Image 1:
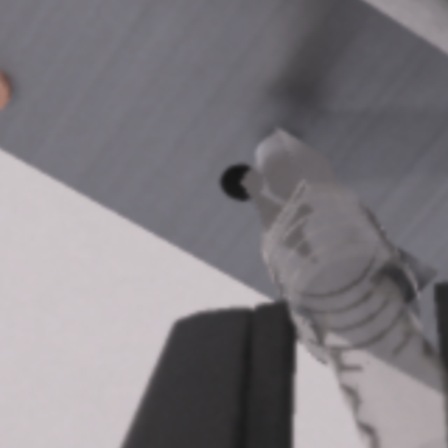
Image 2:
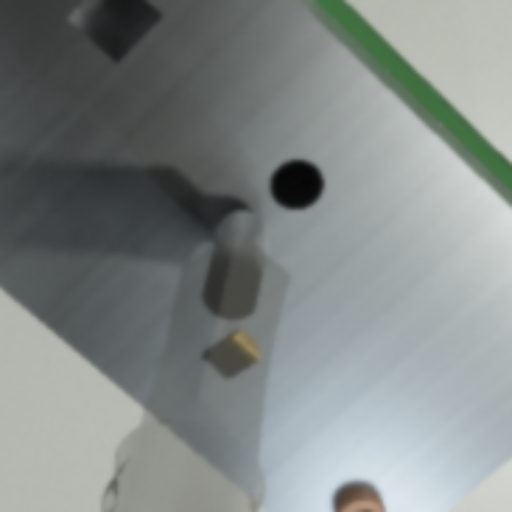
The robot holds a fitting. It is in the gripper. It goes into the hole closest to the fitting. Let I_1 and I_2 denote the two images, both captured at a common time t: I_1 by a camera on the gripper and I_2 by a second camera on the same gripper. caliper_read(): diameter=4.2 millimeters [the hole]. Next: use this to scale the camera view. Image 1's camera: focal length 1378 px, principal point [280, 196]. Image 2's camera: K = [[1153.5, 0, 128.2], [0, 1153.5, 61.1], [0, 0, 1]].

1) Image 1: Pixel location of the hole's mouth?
[241, 182]

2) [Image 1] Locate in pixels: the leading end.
[276, 154]

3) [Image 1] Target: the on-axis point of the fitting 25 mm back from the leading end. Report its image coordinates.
[322, 243]

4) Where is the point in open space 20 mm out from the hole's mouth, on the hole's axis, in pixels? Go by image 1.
[226, 310]

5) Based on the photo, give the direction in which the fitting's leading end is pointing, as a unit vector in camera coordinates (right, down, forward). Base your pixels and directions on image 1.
[-0.14, -0.30, 0.94]

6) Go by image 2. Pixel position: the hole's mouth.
[296, 185]

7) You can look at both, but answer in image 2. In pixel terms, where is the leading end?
[244, 231]

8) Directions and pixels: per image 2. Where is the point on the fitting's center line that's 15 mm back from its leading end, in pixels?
[213, 369]

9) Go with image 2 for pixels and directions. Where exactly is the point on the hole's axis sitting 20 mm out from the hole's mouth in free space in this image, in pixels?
[344, 312]

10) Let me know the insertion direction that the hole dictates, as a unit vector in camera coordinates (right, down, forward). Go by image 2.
[0.00, -0.28, 0.96]

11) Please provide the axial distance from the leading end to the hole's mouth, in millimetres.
1.2

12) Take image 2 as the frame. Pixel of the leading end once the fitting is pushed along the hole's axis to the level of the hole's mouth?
[243, 224]

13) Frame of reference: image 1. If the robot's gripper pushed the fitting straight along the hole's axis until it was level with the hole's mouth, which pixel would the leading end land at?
[277, 148]

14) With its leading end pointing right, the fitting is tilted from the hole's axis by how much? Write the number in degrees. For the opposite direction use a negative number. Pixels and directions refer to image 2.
16

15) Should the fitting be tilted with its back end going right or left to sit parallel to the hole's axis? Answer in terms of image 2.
Right

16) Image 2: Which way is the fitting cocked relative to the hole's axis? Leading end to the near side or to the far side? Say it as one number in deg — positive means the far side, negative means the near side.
-9

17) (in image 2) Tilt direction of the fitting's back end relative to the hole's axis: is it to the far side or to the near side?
Far side

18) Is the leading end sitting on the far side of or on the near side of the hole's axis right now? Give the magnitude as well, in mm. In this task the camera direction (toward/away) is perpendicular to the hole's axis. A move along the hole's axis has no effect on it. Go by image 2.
1.9 mm to the far side

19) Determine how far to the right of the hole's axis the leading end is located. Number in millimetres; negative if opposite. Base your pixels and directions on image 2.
-4.8

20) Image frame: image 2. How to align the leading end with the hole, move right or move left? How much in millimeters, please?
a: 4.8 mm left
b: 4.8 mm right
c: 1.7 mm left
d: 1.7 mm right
b

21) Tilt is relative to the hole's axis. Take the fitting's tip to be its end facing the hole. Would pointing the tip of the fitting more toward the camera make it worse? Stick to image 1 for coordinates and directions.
No

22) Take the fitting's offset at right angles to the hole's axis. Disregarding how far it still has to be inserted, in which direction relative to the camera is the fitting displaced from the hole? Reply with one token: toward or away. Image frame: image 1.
toward

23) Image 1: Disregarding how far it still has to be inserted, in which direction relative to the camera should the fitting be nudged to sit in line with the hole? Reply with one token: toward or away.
away
